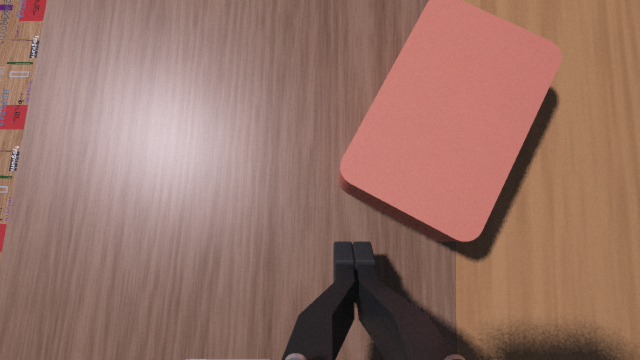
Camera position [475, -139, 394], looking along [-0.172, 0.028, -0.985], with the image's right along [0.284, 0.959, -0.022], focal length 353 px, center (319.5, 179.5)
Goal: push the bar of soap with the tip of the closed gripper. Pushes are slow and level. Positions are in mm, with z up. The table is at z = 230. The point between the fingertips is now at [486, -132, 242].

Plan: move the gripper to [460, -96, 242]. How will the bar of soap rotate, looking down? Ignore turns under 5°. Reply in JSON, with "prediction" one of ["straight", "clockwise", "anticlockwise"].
{"prediction": "straight"}

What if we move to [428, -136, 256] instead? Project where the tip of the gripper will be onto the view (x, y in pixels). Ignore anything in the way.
[300, 127]

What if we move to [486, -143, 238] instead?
[326, 268]

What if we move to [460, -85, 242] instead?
[436, 171]

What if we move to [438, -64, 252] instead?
[474, 104]
